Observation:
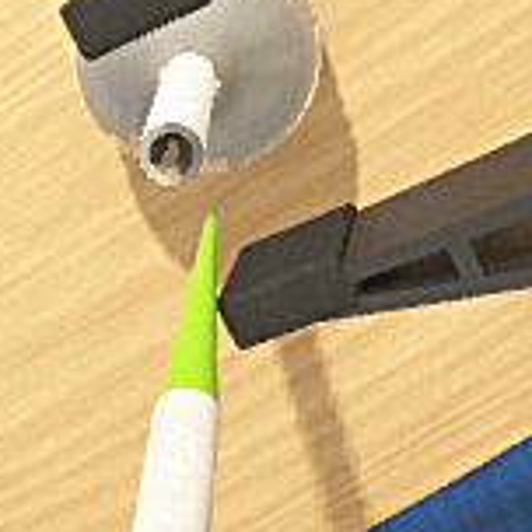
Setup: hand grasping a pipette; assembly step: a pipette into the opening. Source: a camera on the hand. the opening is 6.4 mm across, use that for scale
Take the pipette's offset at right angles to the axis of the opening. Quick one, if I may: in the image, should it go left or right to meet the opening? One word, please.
left
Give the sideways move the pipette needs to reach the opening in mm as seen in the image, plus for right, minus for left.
-6.9 mm
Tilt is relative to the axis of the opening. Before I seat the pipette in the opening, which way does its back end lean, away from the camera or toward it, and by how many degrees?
Away from the camera, by 4 degrees.
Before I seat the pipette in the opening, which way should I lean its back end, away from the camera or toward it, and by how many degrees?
Toward the camera, by 4 degrees.
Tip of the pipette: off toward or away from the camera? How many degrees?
Toward, 4°
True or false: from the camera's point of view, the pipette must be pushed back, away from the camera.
False
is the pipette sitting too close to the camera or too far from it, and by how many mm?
too far from the camera, 4.2 mm
